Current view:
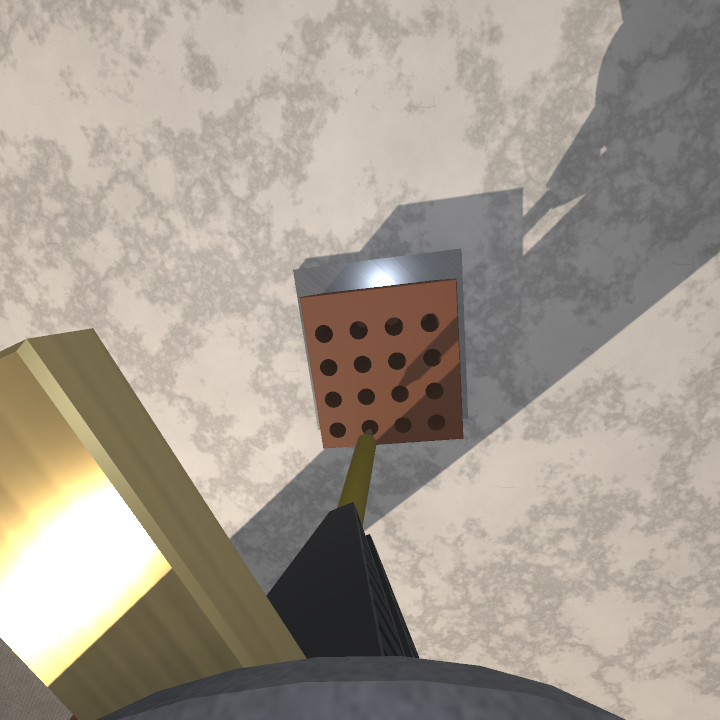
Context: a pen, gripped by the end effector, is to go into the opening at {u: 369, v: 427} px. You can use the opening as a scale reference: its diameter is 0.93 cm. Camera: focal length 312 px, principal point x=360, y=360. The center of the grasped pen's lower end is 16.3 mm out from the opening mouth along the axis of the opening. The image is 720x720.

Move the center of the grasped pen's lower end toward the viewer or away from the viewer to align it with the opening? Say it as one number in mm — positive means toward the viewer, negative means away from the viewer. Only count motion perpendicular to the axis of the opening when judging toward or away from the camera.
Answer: -7.6
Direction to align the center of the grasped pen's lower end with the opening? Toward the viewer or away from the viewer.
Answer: away
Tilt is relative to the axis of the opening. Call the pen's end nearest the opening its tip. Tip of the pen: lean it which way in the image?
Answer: Left
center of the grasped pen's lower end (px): x=370, y=428
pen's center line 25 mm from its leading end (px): x=363, y=455
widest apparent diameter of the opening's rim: 17 px
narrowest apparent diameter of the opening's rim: 16 px
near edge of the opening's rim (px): x=370, y=419
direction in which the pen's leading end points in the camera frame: [0.13, -0.23, 0.96]
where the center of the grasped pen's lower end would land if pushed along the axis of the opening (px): x=371, y=414
